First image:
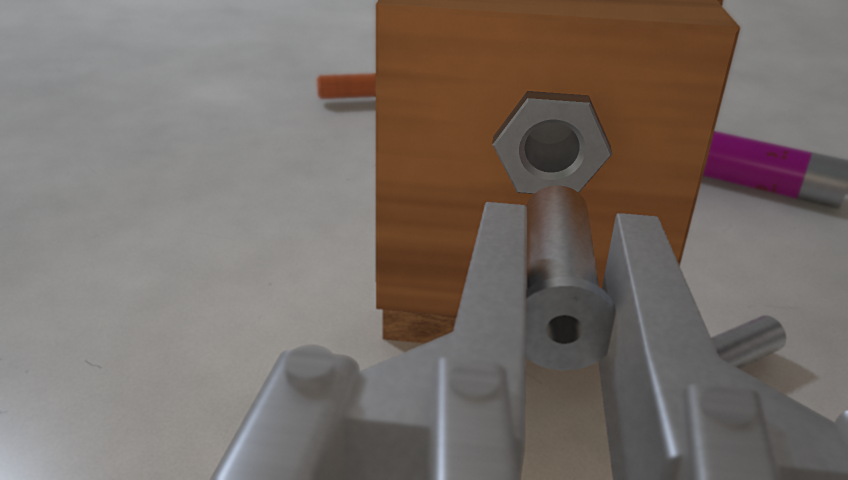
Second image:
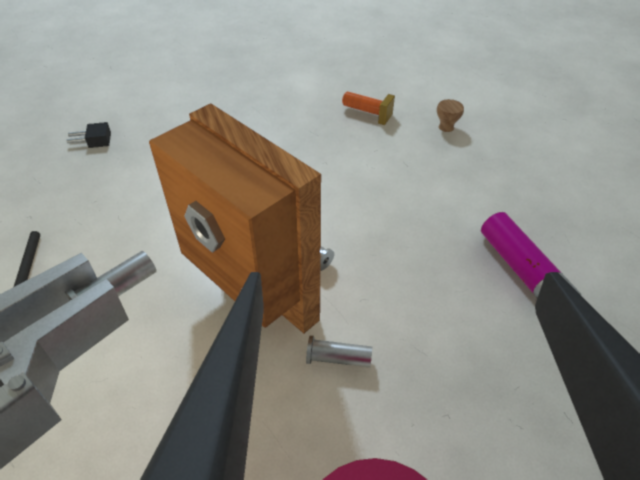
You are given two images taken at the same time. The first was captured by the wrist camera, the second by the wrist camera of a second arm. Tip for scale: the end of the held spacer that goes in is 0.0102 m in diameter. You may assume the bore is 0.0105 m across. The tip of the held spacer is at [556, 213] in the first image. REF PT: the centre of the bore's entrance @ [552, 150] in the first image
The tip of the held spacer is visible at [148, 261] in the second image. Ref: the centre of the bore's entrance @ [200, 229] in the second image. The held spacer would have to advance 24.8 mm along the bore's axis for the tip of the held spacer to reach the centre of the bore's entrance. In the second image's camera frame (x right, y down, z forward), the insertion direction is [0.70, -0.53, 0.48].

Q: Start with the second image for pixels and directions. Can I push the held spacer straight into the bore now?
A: Yes. It's lined up and straight, so push it straight in.
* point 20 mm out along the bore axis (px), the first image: [555, 199]
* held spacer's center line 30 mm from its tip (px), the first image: [564, 325]
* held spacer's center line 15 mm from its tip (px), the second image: [114, 282]
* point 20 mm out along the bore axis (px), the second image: [159, 255]
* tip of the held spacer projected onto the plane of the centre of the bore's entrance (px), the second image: [200, 229]
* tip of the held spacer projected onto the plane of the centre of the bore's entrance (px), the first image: [552, 150]
